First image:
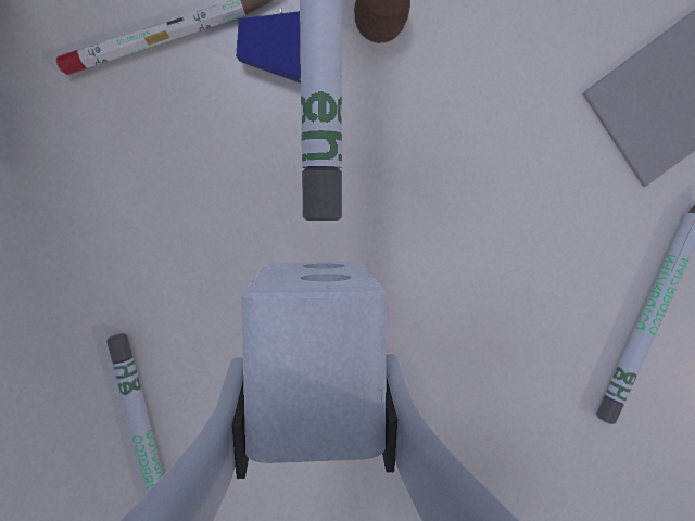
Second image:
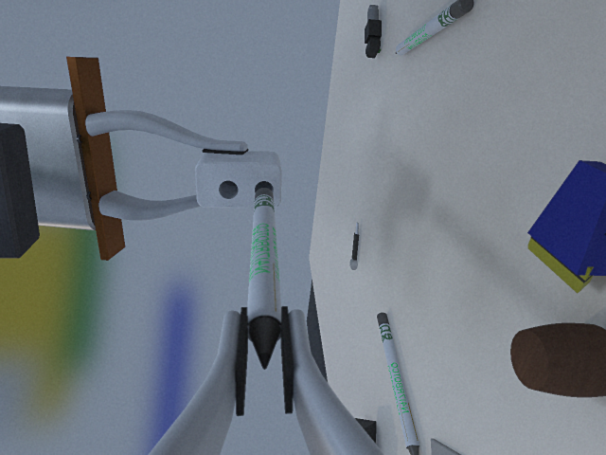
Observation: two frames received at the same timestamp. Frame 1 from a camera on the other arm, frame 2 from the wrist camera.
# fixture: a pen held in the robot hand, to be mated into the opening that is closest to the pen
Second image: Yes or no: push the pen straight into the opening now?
Yes. It's lined up and straight, so slide it straight in.
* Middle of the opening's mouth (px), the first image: [323, 265]
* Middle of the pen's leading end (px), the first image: [322, 221]
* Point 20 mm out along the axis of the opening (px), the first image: [323, 182]
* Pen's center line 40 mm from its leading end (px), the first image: [321, 47]
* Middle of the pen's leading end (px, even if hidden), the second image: [264, 195]
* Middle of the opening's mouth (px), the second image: [264, 190]
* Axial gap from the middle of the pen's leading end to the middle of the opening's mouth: 10.8 mm
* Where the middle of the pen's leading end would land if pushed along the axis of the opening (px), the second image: [264, 189]
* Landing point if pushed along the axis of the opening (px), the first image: [322, 265]
